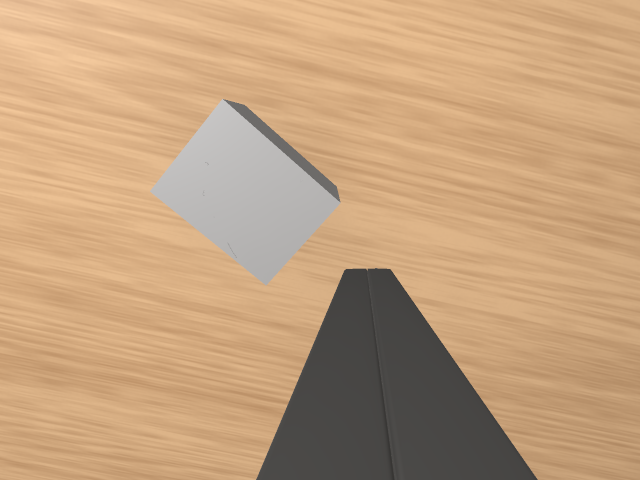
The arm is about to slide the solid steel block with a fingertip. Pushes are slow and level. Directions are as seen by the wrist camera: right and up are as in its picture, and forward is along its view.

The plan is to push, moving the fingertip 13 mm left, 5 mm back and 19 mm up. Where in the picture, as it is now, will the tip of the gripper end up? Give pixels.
(311, 197)

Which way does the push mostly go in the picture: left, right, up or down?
up

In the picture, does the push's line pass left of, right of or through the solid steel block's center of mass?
Right of it

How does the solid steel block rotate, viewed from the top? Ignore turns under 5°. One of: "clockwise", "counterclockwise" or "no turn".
counterclockwise

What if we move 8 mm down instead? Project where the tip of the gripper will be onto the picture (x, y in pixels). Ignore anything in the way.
(366, 314)

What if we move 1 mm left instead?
(363, 281)
